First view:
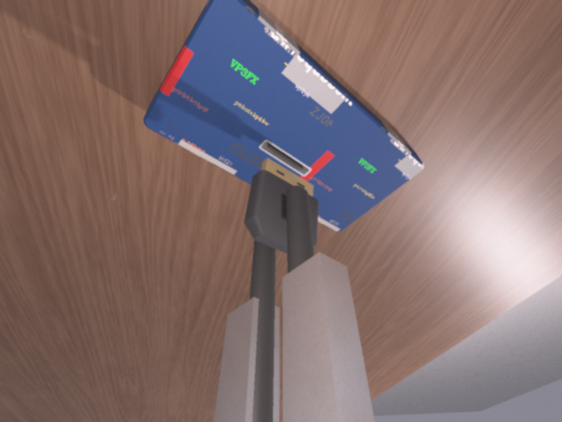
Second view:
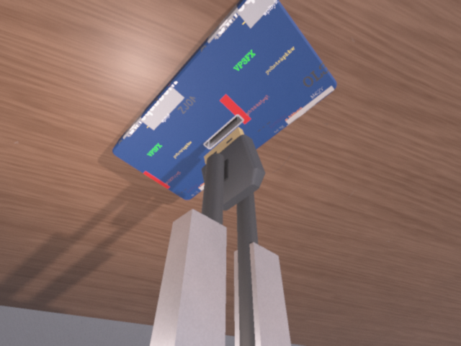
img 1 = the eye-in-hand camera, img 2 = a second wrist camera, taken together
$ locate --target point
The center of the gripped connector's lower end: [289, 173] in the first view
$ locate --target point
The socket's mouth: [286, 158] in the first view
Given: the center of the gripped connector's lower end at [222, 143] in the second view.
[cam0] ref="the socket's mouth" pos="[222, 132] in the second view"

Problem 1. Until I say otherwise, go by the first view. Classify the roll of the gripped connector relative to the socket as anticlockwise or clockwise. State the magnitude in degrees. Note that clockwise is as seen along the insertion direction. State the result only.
1 deg anticlockwise
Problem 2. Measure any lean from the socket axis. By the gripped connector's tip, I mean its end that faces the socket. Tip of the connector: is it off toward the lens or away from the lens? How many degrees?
Toward the lens, 13°
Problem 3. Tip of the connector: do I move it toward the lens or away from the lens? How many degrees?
Away from the lens, 13°
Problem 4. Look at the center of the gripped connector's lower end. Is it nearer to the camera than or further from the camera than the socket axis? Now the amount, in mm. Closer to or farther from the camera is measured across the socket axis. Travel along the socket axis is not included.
0 mm
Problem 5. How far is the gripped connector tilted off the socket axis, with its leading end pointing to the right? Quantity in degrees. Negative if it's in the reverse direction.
13
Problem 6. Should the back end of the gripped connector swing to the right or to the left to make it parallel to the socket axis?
Right
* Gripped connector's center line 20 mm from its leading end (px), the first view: [285, 207]
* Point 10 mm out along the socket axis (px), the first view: [288, 170]
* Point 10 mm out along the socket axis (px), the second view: [222, 141]
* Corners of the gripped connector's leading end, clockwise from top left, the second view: [203, 156], [237, 126], [242, 129], [208, 158]
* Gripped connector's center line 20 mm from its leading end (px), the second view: [229, 168]
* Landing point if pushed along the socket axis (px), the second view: [222, 132]
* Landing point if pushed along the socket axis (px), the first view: [286, 158]
